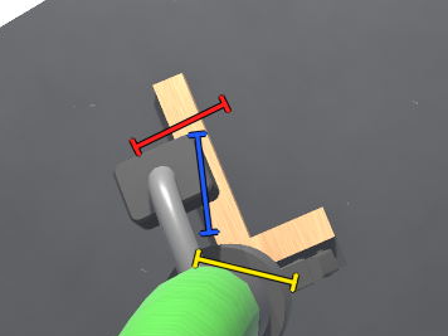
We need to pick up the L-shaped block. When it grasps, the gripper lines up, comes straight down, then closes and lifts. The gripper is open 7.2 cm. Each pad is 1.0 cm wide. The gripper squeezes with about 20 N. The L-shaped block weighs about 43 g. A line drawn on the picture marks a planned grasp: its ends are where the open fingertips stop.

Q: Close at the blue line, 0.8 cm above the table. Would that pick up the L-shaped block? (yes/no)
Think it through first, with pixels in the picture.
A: Open fingertips: (197, 134) and (209, 232)
Way in: a finger hits the L-shaped block at (201, 120).
Answer: no
